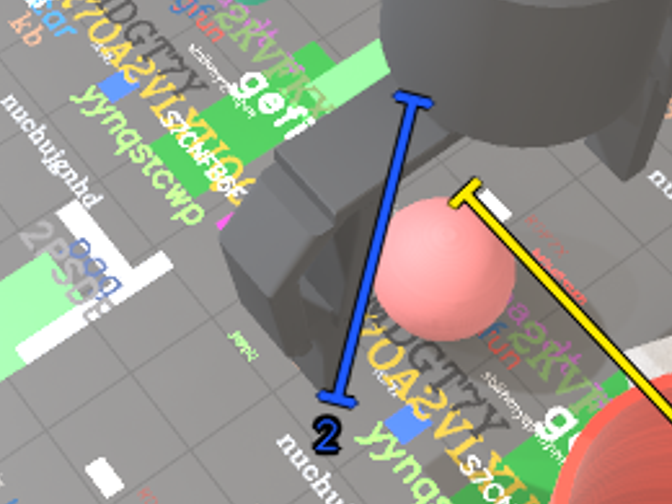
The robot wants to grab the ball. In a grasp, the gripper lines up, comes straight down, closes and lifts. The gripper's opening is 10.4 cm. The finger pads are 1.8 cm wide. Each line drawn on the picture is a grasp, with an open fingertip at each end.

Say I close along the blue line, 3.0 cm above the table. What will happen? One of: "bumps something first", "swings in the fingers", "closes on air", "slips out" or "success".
slips out
